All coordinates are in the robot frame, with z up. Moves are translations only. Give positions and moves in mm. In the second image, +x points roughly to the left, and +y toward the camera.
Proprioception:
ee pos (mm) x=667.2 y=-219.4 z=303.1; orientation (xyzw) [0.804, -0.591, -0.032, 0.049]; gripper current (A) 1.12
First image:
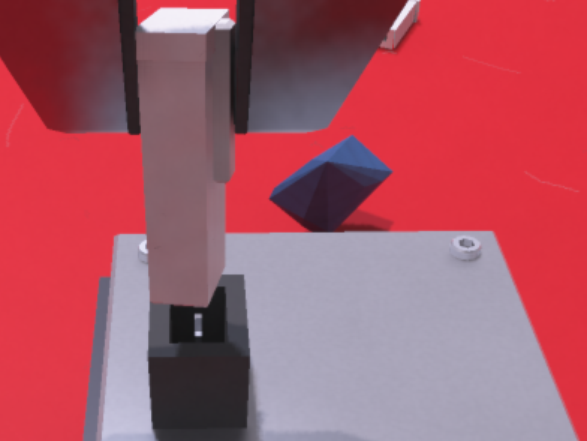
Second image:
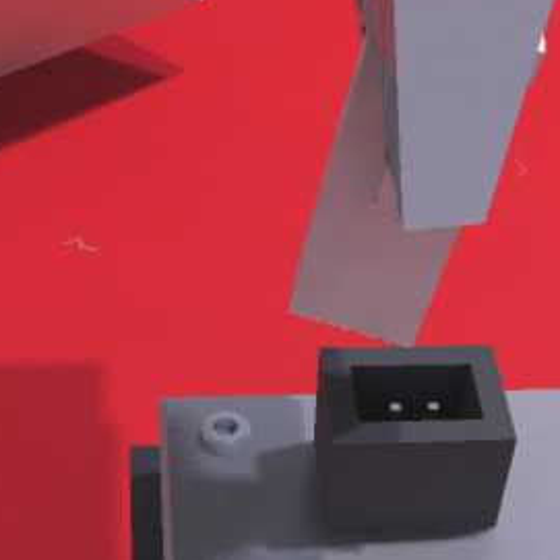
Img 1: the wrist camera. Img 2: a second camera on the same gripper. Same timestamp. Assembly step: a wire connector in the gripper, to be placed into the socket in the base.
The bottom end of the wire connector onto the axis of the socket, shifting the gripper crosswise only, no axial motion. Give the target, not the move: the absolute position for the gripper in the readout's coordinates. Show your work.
Now at x=667.2 y=-219.4 z=303.1
Move by x=-5.4 y=-0.7 z=0.0
x: 667.2 - 5.4 = 661.8
y: -219.4 - 0.7 = -220.1
z: 303.1 + 0.0 = 303.1
So: x=661.8 y=-220.1 z=303.1

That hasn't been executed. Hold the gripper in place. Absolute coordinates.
x=667.2 y=-219.4 z=303.1
